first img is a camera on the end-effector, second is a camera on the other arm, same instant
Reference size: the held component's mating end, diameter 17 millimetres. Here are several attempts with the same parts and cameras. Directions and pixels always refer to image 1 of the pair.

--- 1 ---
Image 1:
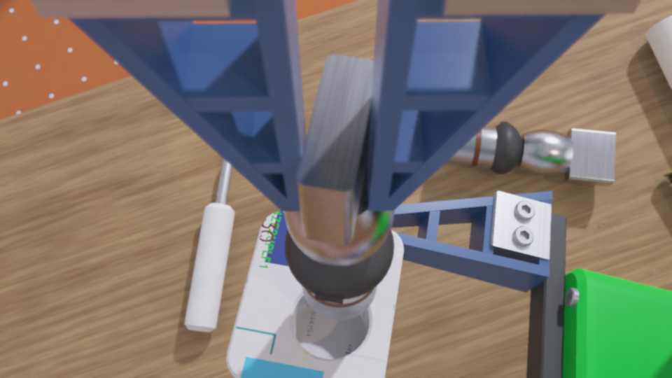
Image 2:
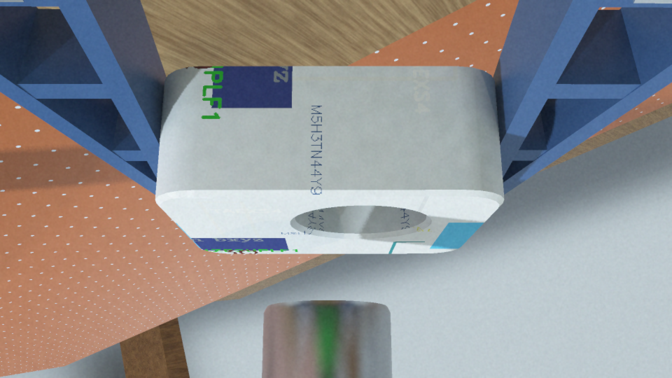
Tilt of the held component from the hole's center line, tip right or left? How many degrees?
0 degrees

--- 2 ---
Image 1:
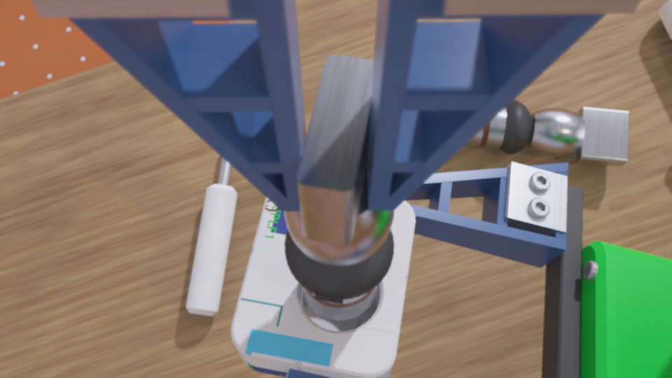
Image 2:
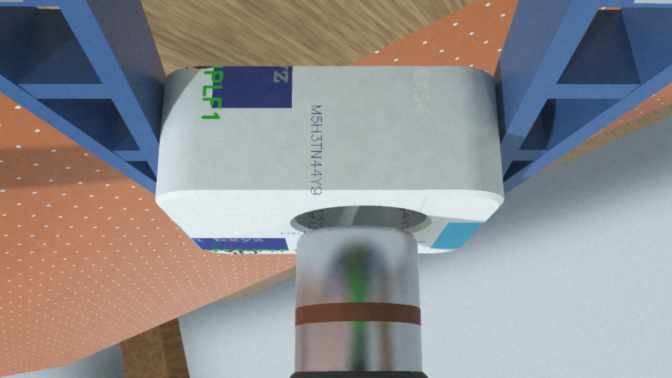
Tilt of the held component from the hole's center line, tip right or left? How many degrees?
0 degrees

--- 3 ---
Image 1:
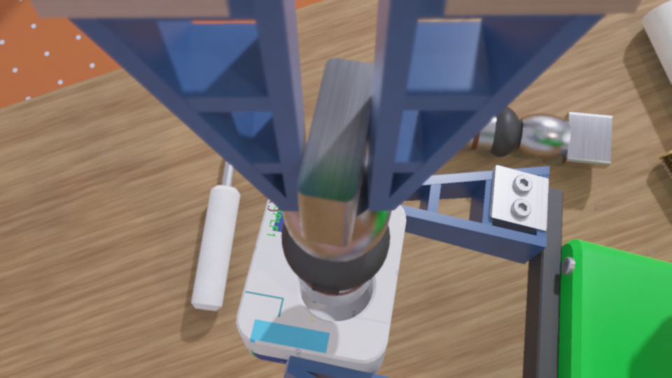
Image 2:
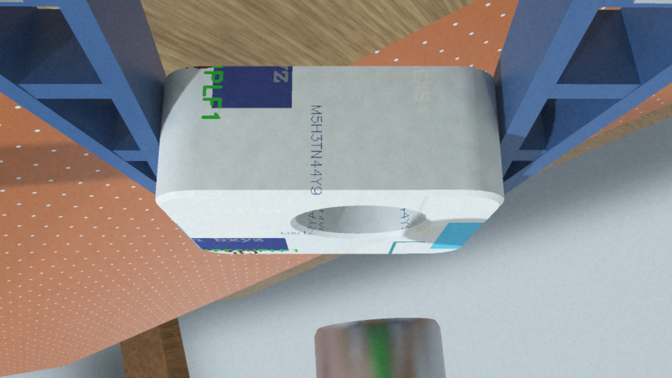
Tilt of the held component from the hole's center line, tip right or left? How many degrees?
left, 1 degree

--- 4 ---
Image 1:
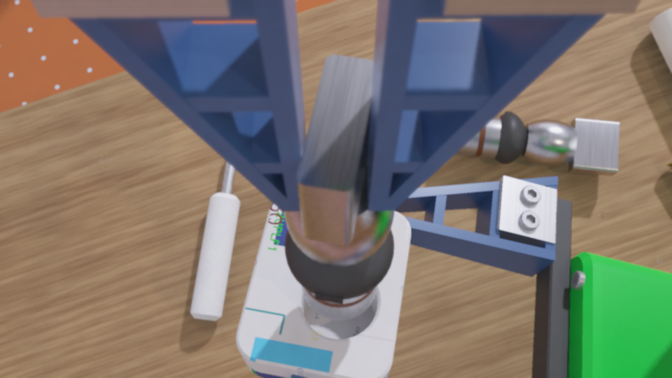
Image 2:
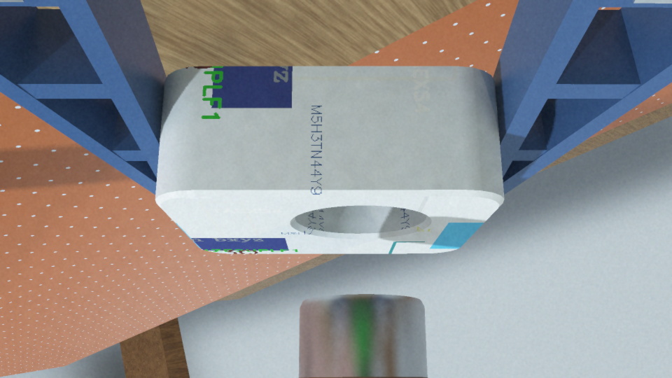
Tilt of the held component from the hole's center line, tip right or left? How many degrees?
0 degrees
